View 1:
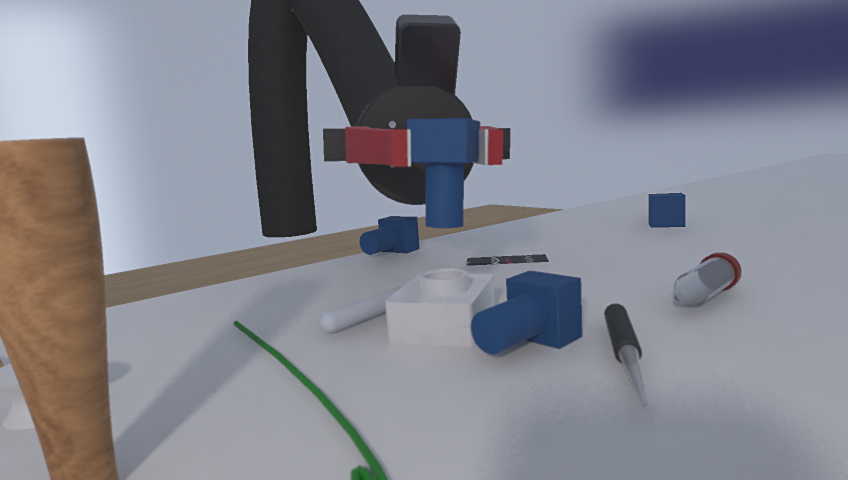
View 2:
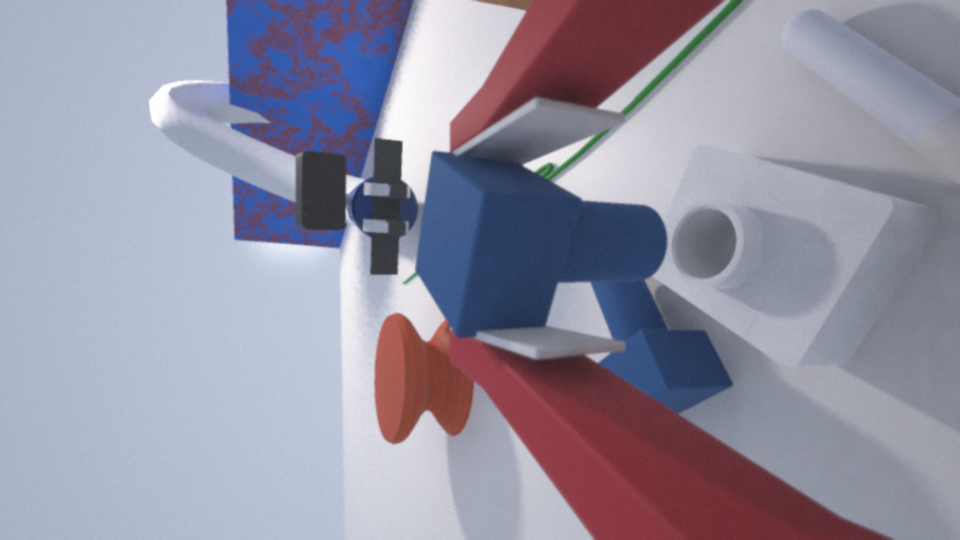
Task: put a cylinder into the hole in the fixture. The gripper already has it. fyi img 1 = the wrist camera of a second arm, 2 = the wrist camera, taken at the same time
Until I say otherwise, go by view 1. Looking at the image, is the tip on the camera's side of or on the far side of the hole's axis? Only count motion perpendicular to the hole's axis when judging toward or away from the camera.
far side

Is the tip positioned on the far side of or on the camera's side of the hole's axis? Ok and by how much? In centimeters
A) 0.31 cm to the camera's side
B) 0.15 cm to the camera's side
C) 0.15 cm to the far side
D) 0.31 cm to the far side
C

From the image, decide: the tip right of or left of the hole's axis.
right

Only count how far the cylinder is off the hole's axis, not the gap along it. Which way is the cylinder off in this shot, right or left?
It's off to the right.

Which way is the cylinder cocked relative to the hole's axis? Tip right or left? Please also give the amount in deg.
4° left

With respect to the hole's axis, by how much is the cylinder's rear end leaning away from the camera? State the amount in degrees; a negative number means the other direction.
1

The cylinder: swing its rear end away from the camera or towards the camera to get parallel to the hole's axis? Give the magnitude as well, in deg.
1° towards
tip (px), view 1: [444, 225]
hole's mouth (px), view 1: [443, 273]
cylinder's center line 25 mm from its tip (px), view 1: [444, 177]
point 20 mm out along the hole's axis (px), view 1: [441, 236]
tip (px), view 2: [637, 242]
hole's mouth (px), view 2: [702, 243]
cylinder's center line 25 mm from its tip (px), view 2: [556, 241]
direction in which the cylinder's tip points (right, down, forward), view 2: [0.90, -0.01, 0.43]
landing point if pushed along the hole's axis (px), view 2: [705, 250]
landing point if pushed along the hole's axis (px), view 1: [447, 272]

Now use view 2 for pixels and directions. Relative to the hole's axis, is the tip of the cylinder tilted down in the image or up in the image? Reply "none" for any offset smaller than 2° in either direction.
up

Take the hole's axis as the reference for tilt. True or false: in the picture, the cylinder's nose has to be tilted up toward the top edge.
False
